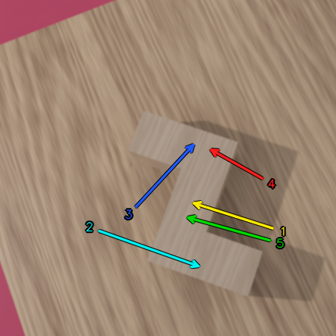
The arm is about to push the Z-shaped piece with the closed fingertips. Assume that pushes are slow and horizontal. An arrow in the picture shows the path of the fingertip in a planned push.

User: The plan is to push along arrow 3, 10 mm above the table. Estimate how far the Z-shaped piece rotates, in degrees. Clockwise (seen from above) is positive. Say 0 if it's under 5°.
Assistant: 21
